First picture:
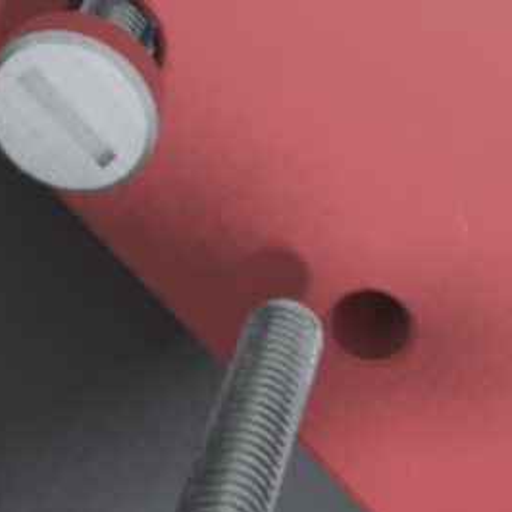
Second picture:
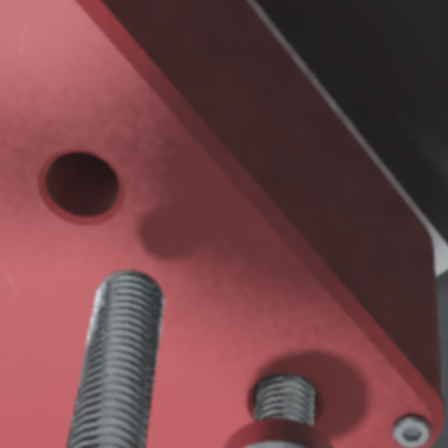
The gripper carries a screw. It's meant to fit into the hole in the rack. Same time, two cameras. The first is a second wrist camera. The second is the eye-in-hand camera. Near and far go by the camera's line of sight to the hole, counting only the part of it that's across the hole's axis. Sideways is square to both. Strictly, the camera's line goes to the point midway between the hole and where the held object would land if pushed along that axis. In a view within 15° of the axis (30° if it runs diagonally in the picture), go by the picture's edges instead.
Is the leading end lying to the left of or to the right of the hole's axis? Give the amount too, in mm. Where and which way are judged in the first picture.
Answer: Left, 8.6 mm

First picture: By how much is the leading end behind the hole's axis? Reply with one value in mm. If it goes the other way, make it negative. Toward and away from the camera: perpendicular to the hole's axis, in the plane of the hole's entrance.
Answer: -5.6

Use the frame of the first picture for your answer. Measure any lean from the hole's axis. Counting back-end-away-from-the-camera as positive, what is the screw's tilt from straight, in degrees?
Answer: 2 degrees

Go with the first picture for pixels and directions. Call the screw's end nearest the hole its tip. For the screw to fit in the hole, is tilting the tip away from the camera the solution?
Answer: Yes
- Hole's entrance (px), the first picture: (369, 329)
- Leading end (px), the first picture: (285, 331)
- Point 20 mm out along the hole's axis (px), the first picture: (355, 428)
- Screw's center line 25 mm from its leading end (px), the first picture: (236, 476)
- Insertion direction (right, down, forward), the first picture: [-0.04, -0.59, 0.80]
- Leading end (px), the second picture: (131, 297)
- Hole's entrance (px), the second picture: (81, 187)
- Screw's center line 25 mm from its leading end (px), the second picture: (111, 418)
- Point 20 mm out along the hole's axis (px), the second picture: (51, 271)
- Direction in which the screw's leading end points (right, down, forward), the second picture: [-0.10, -0.57, 0.81]
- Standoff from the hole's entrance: 13.4 mm
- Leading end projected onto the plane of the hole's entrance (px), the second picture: (146, 241)
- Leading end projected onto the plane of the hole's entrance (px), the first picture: (300, 269)
